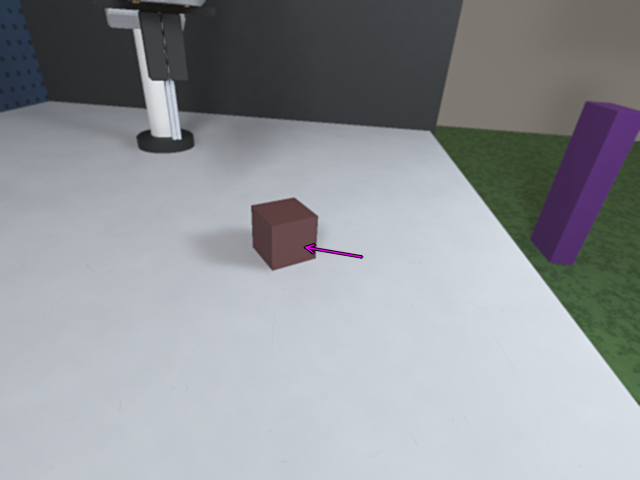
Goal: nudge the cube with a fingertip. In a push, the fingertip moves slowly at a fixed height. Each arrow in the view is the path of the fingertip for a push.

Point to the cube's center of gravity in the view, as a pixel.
[283, 232]
